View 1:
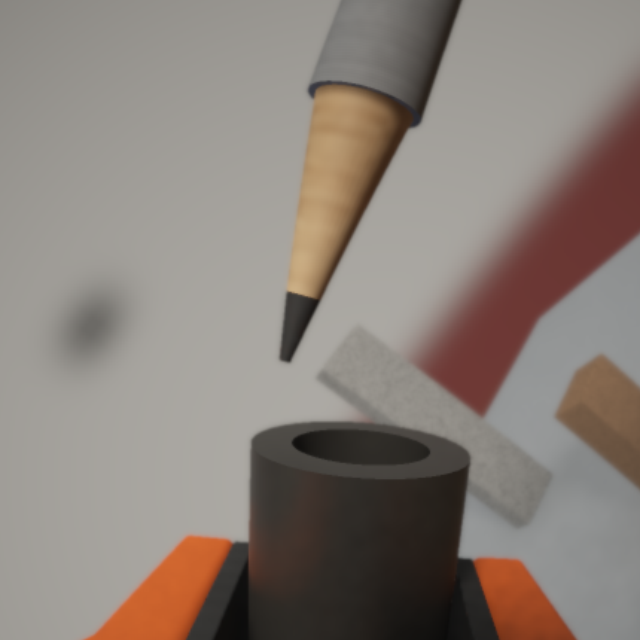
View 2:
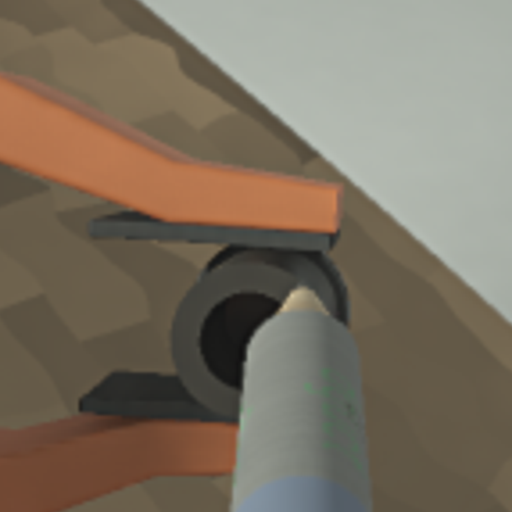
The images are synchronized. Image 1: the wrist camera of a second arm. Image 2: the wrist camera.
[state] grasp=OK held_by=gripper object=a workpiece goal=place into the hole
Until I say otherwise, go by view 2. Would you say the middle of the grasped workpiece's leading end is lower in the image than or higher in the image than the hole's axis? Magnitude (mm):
higher, 6.5 mm

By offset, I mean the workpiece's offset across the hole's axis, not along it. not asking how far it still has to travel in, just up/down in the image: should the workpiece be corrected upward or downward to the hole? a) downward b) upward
a

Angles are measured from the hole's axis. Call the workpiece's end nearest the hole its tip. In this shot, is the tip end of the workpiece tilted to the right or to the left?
It's tilted to the left.

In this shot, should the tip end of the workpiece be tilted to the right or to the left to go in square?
It should be tilted to the right.

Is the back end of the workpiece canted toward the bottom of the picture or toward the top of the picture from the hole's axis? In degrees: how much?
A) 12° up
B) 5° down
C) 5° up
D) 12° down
D

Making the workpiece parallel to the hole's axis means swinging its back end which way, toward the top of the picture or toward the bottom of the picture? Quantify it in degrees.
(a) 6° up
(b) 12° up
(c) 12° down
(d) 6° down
b

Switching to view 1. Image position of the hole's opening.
(361, 445)

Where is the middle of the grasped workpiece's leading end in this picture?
(284, 361)

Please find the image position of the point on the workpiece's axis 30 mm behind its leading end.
(386, 41)

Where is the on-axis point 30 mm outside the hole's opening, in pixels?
(393, 61)

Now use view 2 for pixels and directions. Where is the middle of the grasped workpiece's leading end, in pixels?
(303, 285)

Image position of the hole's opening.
(249, 341)

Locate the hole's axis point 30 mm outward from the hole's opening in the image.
(218, 383)

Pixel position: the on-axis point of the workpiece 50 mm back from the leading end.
(301, 486)

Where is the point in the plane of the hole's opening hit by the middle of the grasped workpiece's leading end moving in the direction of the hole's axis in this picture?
(306, 280)

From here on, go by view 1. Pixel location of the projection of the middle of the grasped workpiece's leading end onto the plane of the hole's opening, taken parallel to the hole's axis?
(281, 423)

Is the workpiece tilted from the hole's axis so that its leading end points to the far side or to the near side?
near side
